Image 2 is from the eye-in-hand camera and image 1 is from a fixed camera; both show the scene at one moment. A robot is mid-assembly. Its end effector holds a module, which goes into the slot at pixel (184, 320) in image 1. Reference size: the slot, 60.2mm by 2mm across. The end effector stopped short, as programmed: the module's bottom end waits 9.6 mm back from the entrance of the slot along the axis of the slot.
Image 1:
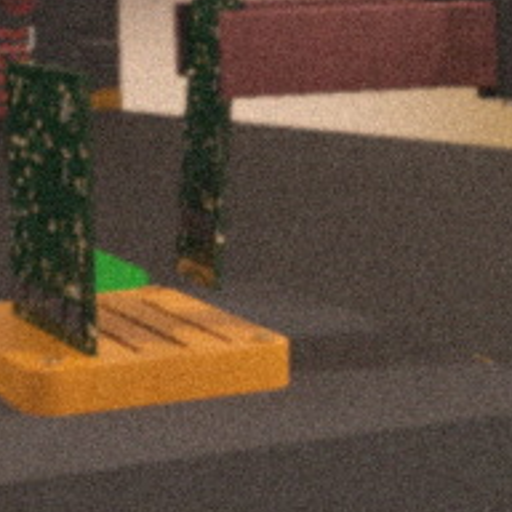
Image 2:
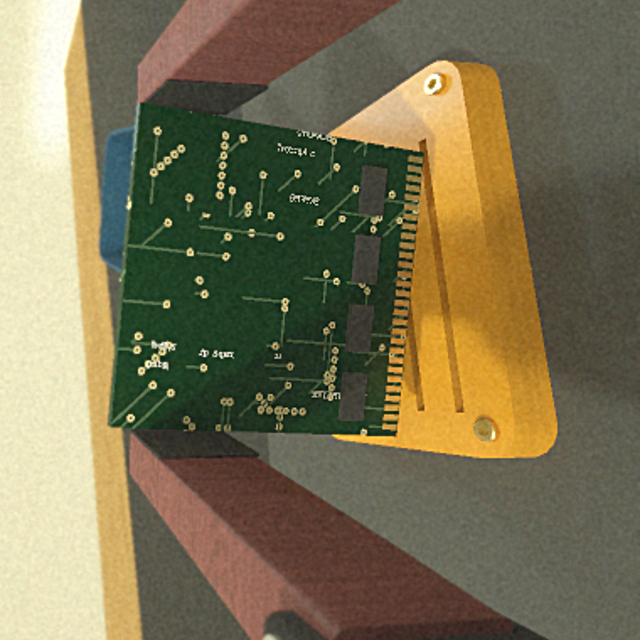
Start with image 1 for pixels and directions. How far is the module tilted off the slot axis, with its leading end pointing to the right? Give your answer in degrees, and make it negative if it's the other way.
-5

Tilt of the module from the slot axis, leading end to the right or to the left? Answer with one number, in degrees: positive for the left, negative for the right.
+5

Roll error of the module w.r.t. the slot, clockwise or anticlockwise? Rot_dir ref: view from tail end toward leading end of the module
Clockwise

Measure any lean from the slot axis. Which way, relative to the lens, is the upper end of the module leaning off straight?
Away from the lens

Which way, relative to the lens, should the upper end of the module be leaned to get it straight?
Toward the lens

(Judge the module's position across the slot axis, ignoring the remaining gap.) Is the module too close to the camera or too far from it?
Too close

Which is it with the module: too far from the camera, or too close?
Too close to the camera, 5.0 mm.

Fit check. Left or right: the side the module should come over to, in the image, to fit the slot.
Left
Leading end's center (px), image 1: (196, 280)
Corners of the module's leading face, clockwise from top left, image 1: (175, 270), (181, 271), (220, 292), (212, 292)
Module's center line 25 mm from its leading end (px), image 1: (203, 168)
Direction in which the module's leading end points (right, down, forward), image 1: [-0.05, 1.00, -0.05]
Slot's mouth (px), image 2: (440, 270)
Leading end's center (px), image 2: (407, 294)
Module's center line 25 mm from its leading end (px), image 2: (306, 284)
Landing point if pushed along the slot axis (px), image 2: (448, 295)
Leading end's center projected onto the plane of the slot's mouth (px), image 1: (197, 323)
